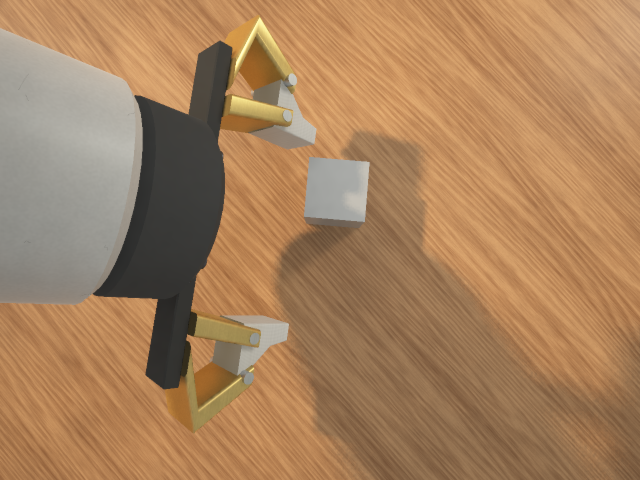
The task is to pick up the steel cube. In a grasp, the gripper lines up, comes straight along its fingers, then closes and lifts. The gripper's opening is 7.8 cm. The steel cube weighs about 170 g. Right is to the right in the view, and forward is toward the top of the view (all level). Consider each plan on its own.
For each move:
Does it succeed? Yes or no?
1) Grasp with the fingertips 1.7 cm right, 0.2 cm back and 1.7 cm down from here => Yes
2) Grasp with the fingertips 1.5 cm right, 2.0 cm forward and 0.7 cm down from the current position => Yes
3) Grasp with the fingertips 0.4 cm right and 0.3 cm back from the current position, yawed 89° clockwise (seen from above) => No
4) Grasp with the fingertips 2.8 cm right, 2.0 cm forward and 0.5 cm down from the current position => Yes
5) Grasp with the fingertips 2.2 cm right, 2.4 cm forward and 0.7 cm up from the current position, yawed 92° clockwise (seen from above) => No
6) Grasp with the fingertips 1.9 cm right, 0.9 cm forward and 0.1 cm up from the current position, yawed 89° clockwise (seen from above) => Yes
